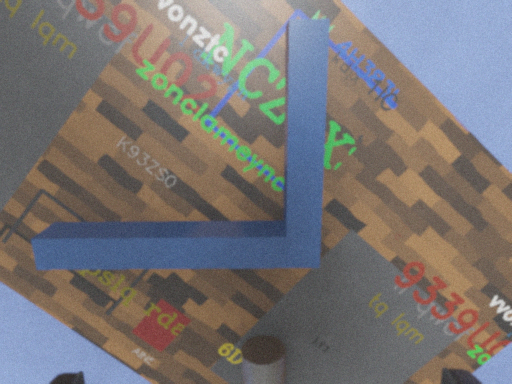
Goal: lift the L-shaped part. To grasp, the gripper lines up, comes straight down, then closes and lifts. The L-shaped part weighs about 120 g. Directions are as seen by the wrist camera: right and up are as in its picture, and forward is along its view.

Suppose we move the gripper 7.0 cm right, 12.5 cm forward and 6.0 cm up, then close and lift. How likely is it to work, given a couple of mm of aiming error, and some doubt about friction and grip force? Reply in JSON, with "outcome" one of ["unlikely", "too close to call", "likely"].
{"outcome": "unlikely"}

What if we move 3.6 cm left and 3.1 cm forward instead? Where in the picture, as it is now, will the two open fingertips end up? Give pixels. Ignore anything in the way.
[12, 329] and [272, 326]

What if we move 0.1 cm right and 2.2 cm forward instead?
[122, 341] and [404, 338]

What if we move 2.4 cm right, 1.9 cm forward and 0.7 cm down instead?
[203, 372] and [494, 369]
